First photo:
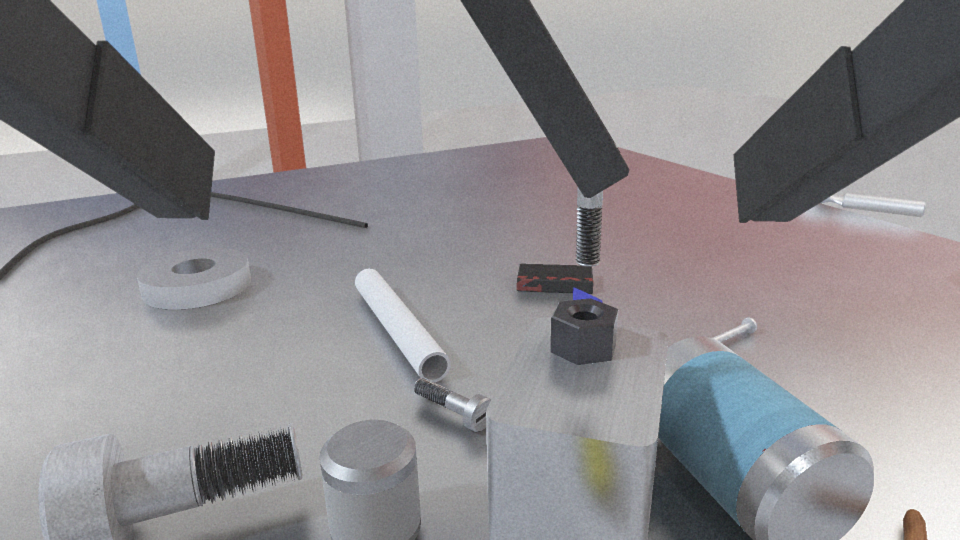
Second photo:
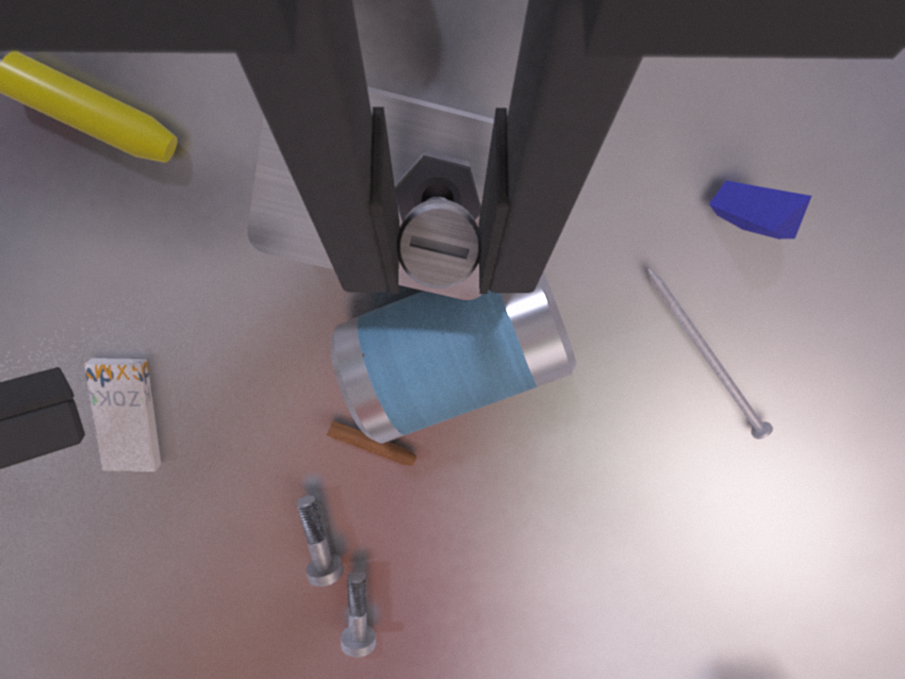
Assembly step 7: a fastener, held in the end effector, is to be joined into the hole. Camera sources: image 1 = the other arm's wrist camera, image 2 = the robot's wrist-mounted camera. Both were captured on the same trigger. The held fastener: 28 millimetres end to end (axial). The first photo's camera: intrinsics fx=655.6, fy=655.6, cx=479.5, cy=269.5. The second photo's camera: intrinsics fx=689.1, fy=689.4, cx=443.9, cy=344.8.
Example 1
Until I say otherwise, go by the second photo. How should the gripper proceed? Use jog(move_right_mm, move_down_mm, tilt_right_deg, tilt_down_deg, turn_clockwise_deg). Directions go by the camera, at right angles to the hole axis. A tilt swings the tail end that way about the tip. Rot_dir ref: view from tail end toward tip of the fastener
jog(0.0, -0.1, -1, 1, 0)
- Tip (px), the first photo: (587, 262)
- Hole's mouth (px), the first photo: (585, 311)
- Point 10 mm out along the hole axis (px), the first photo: (586, 274)
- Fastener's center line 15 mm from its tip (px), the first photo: (589, 201)
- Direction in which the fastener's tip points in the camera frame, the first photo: [0.03, 0.93, 0.37]
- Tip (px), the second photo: (437, 213)
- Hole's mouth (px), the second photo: (437, 201)
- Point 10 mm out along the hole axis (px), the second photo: (437, 210)
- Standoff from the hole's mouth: 13.2 mm
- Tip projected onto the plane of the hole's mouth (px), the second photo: (437, 202)
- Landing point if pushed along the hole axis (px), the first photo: (585, 311)
